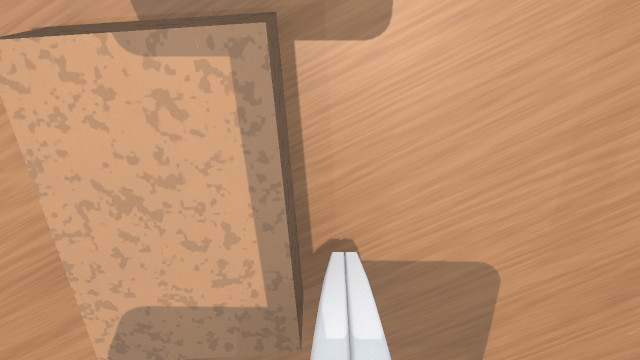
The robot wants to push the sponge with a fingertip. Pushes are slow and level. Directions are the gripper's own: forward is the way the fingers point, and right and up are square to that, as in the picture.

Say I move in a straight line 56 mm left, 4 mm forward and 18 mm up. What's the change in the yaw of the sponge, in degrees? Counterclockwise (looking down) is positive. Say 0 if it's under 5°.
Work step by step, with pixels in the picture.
The push goes from [343, 260] to [174, 210].
In the picture, it goes mostly left.
The center of mass is at [181, 199]. Projected to the push's height, it's at [187, 189].
The push's line passes below the center of mass.
Pushing left, below the center of mass, turns it clockwise.
Answer: -26
